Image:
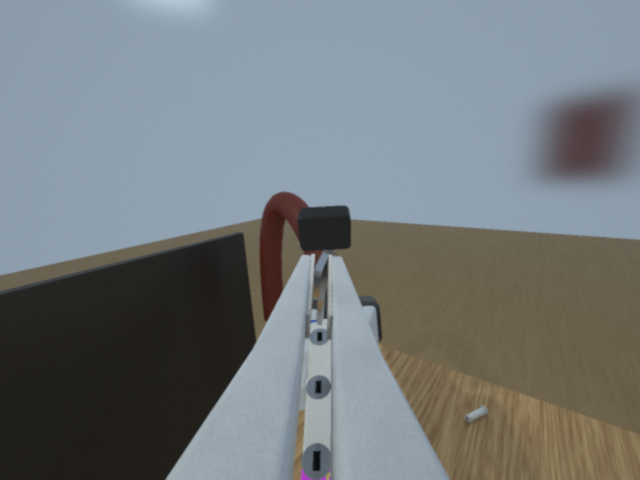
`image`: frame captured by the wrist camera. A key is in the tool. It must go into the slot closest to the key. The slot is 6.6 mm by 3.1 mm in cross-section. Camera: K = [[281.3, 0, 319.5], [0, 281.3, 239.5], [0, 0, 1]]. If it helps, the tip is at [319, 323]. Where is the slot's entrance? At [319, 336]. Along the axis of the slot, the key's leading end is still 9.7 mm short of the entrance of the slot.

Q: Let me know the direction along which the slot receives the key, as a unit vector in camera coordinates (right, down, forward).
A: [0.11, 0.85, 0.51]
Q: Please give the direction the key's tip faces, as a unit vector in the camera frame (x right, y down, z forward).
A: [-0.03, 0.85, 0.52]
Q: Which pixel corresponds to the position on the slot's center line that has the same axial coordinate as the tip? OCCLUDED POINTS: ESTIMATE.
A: [317, 324]
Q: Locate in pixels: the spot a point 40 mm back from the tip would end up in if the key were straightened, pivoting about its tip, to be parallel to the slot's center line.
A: [310, 266]
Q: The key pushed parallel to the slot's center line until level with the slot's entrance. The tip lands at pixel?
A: [321, 335]
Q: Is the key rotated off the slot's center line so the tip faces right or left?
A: Left
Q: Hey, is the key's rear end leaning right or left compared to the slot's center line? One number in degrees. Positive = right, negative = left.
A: +8
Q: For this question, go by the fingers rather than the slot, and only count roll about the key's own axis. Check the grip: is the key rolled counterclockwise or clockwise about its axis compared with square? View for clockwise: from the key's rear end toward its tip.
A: Clockwise
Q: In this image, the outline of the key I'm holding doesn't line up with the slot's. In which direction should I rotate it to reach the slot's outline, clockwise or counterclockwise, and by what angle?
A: Counterclockwise, 15°.
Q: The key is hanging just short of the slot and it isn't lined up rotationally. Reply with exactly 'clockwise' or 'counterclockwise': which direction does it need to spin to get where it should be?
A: counterclockwise
